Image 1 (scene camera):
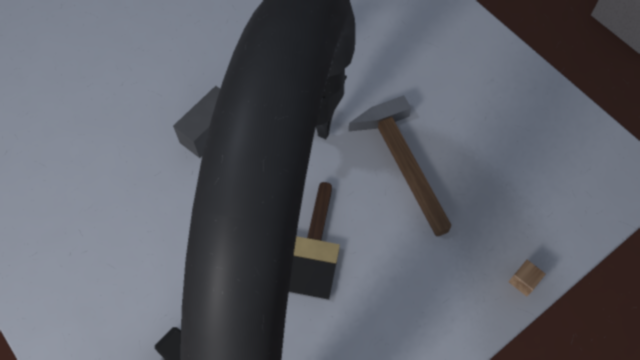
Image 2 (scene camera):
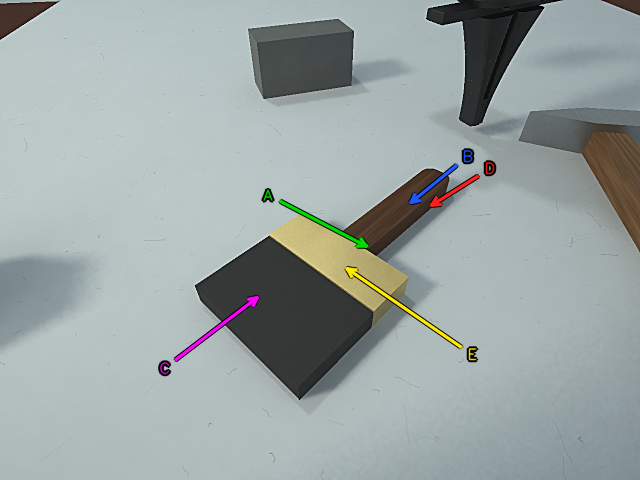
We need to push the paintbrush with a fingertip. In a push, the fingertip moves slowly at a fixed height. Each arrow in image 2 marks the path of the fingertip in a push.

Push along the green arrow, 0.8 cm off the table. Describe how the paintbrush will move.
It slides, and turns clockwise by about 30° (seen from above).

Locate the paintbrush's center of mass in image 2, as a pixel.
[336, 261]
